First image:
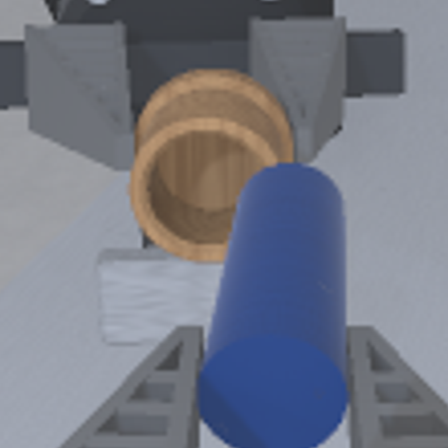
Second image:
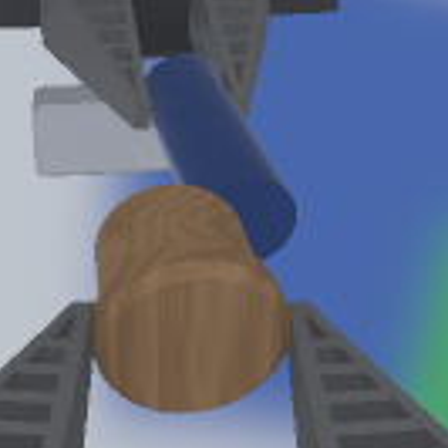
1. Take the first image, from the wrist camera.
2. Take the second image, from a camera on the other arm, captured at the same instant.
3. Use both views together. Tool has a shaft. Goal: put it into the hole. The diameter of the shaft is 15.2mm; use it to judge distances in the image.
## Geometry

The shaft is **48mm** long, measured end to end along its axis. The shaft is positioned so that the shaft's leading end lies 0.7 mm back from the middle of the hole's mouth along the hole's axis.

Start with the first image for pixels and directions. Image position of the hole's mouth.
[206, 192]

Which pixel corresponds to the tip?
[290, 212]

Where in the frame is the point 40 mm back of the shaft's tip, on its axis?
[275, 358]

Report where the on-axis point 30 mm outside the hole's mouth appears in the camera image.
[194, 283]

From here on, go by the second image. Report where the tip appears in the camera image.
[248, 223]

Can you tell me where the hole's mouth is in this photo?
[169, 248]

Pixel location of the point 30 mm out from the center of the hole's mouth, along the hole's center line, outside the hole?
[146, 156]

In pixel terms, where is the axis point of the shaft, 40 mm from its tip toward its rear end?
[189, 108]

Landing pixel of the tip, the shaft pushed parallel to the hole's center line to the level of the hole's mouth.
[249, 225]

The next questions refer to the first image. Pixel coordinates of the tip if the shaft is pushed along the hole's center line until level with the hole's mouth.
[290, 210]

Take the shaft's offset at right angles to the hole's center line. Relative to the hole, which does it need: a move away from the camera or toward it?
toward

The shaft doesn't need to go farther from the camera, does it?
No, it doesn't.

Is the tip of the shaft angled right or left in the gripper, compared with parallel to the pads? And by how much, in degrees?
Right, 3°

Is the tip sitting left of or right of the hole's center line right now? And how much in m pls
Right, 0.0118 m

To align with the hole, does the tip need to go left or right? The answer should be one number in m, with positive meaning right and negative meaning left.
-0.0118

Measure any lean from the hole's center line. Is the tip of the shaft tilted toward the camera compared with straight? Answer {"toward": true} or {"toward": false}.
{"toward": true}

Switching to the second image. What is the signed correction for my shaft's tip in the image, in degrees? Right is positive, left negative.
-3°

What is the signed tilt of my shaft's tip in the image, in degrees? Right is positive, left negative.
3°
